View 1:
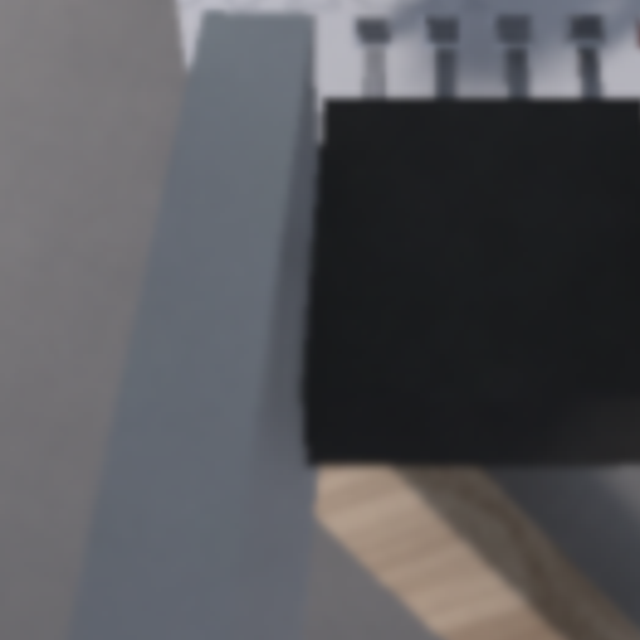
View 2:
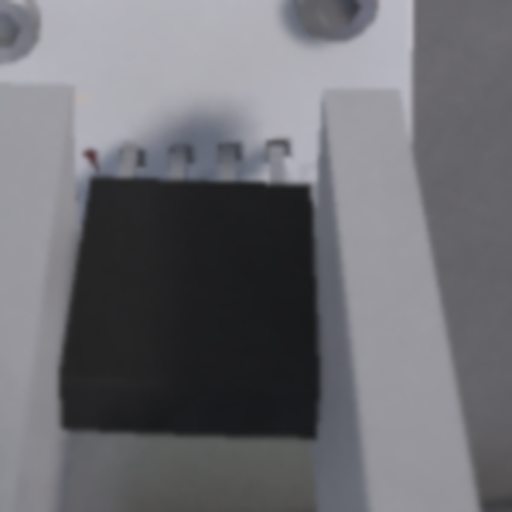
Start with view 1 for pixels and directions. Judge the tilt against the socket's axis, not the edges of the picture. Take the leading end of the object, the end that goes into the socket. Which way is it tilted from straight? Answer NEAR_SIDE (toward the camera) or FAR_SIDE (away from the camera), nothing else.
FAR_SIDE

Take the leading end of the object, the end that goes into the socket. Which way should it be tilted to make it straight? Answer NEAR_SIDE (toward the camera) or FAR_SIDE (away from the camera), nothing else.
NEAR_SIDE

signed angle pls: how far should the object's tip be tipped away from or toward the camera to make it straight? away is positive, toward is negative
-3°

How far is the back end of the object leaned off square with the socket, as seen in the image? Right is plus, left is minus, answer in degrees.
4°

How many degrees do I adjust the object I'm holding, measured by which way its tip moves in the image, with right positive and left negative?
4°

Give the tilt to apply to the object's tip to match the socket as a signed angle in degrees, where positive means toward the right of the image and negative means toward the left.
+4°

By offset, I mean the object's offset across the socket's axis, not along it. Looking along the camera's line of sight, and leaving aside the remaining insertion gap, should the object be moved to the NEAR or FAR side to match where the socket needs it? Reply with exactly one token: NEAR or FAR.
NEAR

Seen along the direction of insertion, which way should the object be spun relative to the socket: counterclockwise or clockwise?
It should be spun counterclockwise.

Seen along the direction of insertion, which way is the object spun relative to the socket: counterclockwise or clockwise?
It's spun clockwise.

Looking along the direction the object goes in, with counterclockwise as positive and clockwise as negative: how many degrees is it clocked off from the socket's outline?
-4°
